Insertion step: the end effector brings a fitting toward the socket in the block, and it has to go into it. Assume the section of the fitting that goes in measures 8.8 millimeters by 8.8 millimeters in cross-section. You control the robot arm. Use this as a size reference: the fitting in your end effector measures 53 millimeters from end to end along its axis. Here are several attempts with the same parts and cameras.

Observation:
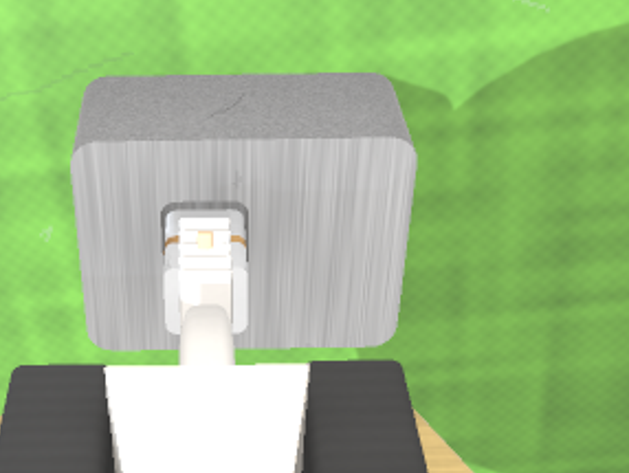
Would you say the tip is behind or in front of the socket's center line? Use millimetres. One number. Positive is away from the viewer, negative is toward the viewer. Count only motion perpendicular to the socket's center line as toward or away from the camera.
0

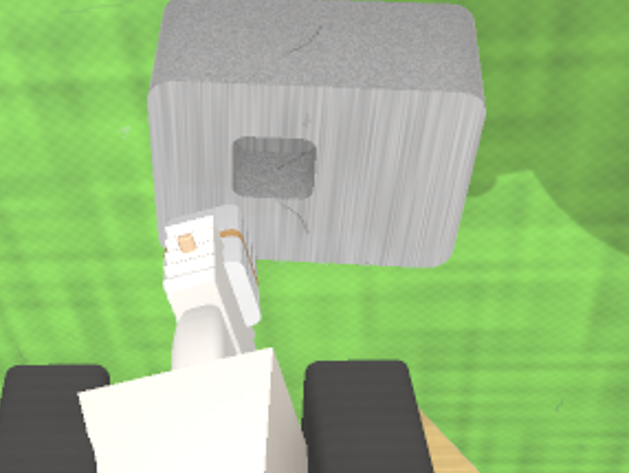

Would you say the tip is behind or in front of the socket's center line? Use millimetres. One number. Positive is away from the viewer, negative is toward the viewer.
2
